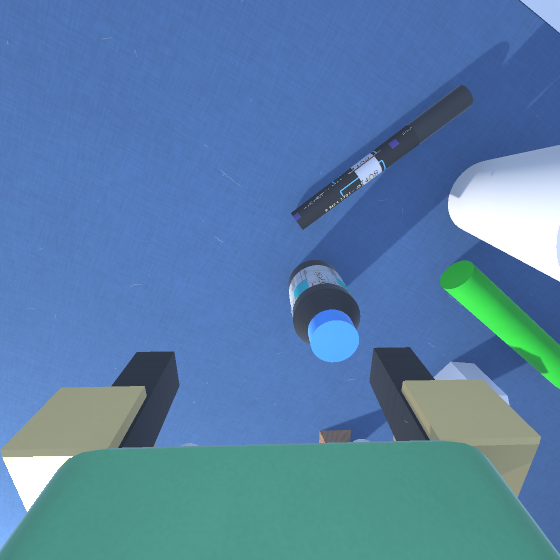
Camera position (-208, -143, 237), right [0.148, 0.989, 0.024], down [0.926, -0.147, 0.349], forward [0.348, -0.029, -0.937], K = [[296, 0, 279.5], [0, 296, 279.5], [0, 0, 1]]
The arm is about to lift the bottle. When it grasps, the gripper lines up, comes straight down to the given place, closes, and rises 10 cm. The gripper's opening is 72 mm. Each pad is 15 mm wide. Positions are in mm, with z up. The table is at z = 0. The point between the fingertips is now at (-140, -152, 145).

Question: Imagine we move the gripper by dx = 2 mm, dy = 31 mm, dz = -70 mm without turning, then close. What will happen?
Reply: The fingers miss it, and close on air.

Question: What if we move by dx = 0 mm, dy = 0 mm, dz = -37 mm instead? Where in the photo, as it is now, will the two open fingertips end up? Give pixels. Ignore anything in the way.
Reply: (200, 320) and (347, 318)

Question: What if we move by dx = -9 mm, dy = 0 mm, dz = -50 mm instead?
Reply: (201, 292) and (340, 290)
